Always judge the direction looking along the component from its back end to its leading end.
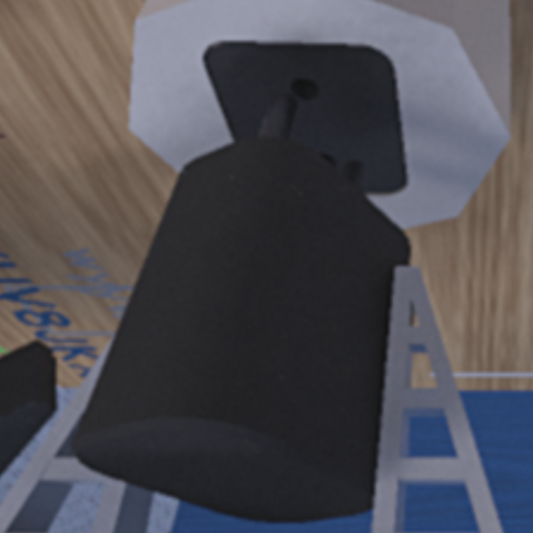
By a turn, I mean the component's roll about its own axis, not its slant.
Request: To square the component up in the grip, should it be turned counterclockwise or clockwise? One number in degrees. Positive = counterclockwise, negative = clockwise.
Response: -28
